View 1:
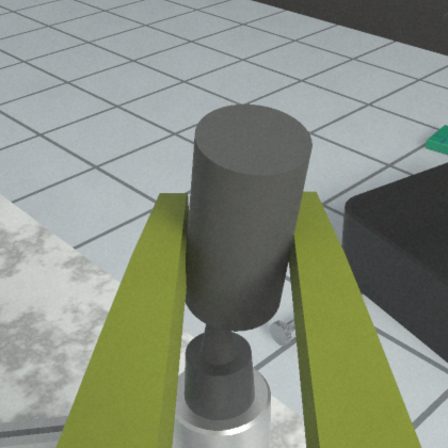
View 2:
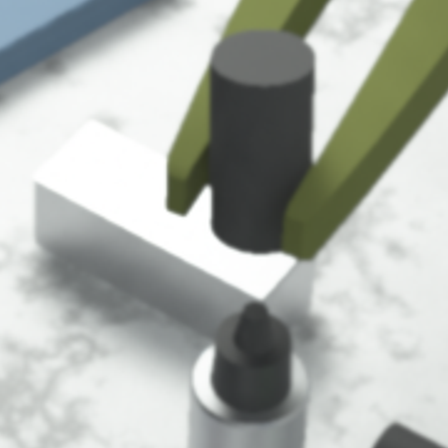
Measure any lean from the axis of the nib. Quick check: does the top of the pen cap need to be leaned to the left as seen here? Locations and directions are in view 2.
No.

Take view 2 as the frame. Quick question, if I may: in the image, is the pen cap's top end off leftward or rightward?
It is off 2.5° leftward.

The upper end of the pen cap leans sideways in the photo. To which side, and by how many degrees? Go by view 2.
Left, 2.5°

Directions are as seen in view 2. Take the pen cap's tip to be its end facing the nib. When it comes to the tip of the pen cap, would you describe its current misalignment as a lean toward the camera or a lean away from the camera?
Toward

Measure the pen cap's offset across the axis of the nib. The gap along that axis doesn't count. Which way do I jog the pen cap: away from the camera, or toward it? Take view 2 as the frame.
toward

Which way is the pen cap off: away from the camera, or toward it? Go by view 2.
away
